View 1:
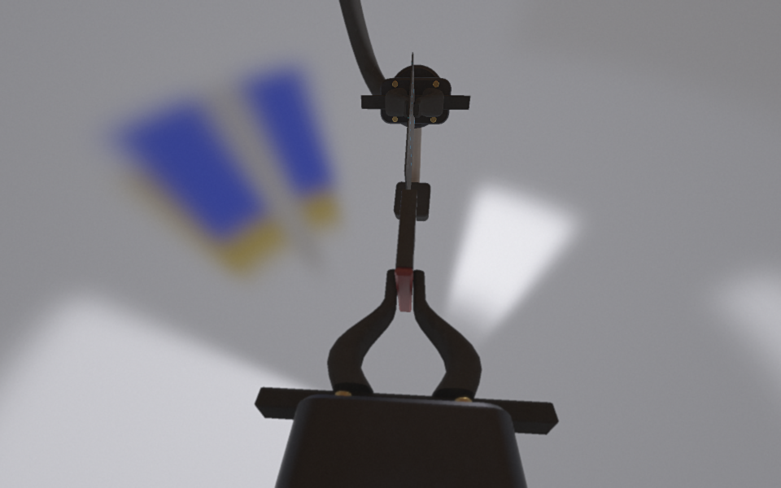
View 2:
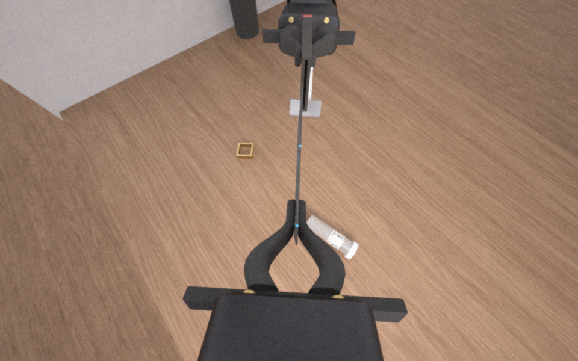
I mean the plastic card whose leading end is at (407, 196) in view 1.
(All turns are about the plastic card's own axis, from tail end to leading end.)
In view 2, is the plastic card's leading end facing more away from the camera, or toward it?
Away
